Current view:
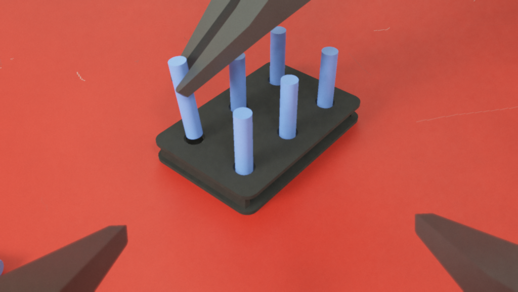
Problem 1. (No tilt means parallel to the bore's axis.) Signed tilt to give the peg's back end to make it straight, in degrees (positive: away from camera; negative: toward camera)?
-1.8°
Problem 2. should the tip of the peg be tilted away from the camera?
yes
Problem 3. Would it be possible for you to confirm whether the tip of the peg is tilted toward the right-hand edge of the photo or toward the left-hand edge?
It is tilted toward the right-hand edge.
